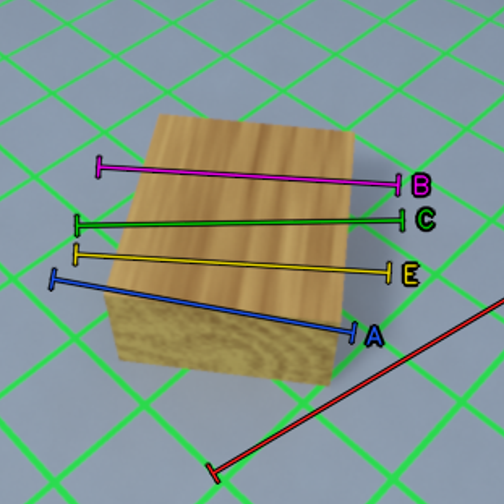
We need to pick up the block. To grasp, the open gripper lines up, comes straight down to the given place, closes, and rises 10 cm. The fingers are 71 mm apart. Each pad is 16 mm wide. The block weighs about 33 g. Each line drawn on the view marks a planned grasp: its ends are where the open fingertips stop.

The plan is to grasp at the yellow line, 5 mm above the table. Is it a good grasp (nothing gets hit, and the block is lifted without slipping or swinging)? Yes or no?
Yes
